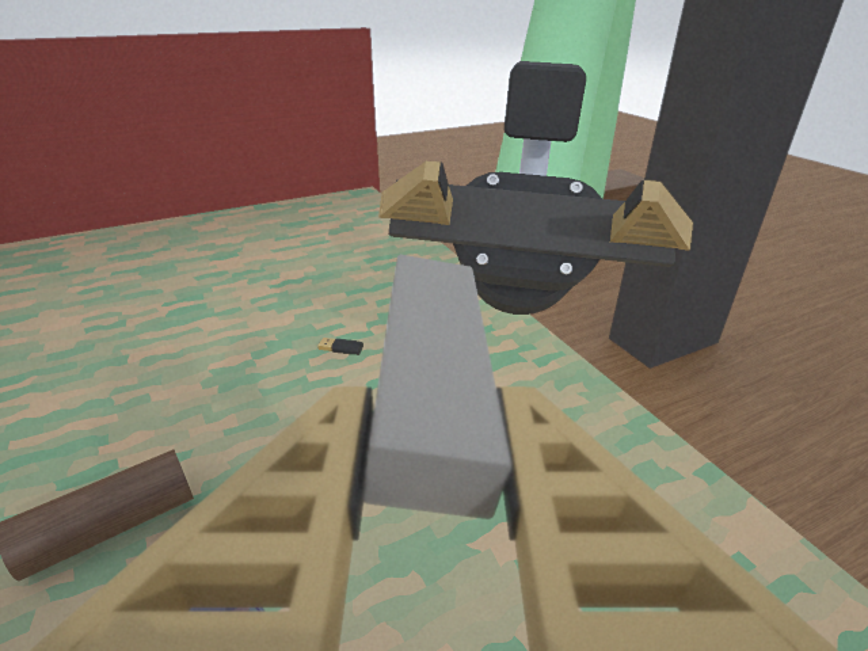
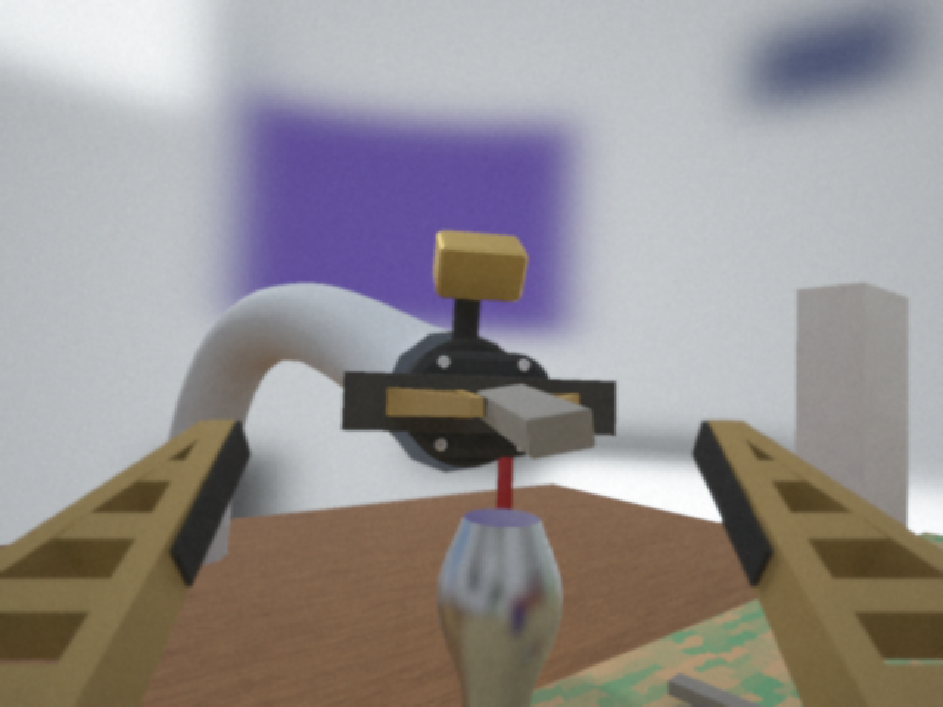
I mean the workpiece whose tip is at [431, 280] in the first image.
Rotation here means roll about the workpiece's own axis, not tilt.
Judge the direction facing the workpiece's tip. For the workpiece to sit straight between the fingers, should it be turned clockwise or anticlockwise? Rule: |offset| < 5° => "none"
clockwise
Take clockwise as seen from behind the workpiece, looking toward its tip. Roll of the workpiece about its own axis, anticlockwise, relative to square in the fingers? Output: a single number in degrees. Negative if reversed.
-11
